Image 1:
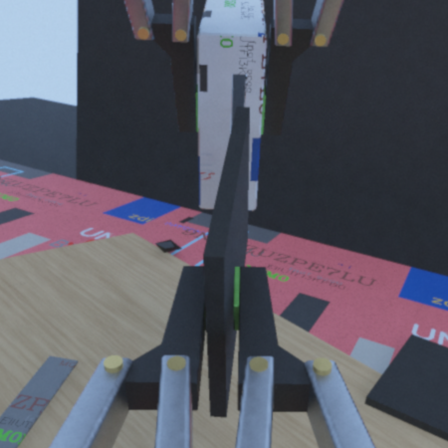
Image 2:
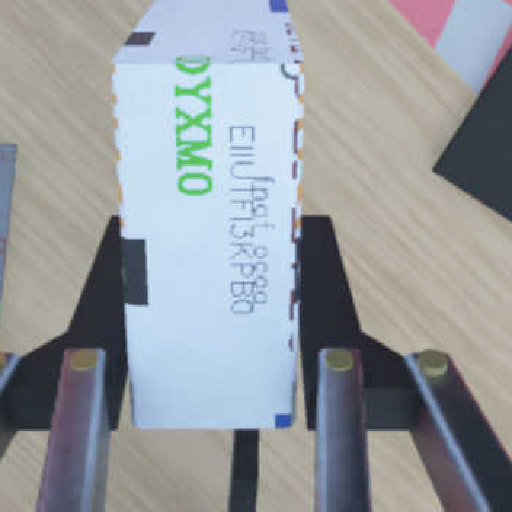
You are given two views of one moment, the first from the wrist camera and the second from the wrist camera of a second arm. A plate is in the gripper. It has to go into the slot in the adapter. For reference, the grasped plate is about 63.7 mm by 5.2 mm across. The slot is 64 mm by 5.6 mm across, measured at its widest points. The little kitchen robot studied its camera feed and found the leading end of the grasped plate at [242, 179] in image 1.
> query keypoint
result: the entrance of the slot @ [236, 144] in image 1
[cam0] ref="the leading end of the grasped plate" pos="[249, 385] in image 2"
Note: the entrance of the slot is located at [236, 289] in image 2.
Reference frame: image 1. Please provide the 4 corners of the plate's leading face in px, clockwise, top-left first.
[236, 106], [250, 106], [247, 241], [236, 241]

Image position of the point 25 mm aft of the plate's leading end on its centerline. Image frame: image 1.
[237, 212]

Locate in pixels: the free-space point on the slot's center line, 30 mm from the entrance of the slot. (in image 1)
[235, 177]

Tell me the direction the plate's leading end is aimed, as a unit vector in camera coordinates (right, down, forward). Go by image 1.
[0.09, -0.59, 0.80]

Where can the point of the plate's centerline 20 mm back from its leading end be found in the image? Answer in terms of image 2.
[243, 453]

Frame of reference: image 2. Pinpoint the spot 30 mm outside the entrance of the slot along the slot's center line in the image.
[237, 401]

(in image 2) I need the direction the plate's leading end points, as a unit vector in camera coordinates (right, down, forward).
[0.07, -0.94, -0.32]

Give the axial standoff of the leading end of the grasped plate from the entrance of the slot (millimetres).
27.4

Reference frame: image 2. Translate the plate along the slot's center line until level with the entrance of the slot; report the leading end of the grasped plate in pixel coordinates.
[249, 284]

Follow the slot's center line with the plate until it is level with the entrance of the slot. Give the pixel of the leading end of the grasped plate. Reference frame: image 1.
[243, 149]

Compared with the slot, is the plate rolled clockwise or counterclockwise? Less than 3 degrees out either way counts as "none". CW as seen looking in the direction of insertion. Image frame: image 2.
none

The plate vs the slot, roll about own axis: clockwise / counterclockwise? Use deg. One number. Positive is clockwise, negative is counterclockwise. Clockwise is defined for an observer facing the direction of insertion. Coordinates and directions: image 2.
-2

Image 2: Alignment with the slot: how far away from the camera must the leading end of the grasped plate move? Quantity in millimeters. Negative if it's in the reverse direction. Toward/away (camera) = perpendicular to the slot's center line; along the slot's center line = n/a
-2.4

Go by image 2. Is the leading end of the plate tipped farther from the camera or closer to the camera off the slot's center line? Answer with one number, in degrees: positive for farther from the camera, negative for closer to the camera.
0

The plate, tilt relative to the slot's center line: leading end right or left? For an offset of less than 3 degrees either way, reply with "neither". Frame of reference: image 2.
right

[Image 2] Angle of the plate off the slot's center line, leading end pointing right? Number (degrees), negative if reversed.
4
